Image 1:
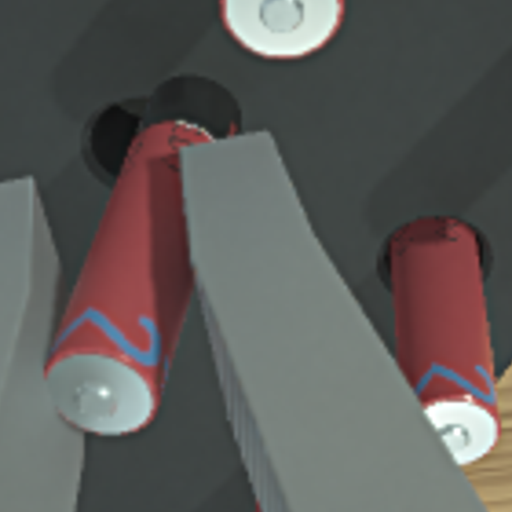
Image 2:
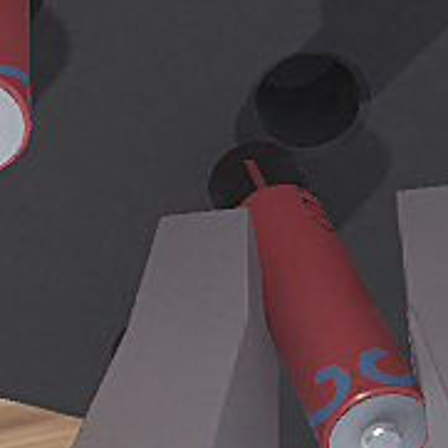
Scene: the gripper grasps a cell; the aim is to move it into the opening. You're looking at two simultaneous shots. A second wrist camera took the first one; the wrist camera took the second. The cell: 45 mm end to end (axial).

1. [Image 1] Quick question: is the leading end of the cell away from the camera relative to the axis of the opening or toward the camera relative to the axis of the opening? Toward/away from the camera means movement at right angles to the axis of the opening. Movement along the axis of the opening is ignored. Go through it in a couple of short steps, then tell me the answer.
Image 1: leading end at (195, 114), opening at (141, 147)
Image 2: leading end at (253, 180), opening at (309, 106)
Let g be the gap along the axis, d the offset away from image 1's camera, and s the offset to the right in image 1
s ≈ 5.4 mm
In image 1 it looks -4.5 mm out along the axis: 0.57 g + 0.82 d - 0.02 s = -4.5
In image 2 it looks 6.1 mm out along the axis: 0.52 g - 0.78 d - 0.36 s = 6.1
Solving: g = 3.6 mm, d = -7.9 mm
Final answer: Toward
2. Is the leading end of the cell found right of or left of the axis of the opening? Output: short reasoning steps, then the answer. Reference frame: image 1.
Leading end at (195, 114), opening at (141, 147)
Gap along the axis ≈ 3.7 mm
Pushed straight in, it lands at (197, 95)
Its miss has a component of 48.6 px right
Scale that way ≈ 8.93 px/mm
Offset = 48.6 / 8.93 = 5.4 mm
Final answer: Right
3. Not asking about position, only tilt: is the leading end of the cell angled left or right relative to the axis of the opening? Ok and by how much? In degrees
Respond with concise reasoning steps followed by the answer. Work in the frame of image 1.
Leading end at (195, 114)
30 mm back along its center line: (134, 291)
If it were straight, that would be at (177, 290)
The difference has a component of 42.6 px left
At about 10.74 px/mm, that's 42.6 / 10.74 = 4.0 mm
Its back end leans asin(4.0 / 30) = 8° that way, so its leading end points right
Final answer: 8 degrees right
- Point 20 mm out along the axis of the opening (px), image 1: (125, 257)
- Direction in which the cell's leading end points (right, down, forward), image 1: [0.19, -0.63, 0.75]
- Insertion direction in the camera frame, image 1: [0.06, -0.63, 0.77]
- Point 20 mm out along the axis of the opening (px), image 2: (338, 205)
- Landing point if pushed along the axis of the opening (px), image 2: (249, 162)
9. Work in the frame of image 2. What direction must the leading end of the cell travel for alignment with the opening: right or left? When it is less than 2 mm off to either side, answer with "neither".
Right
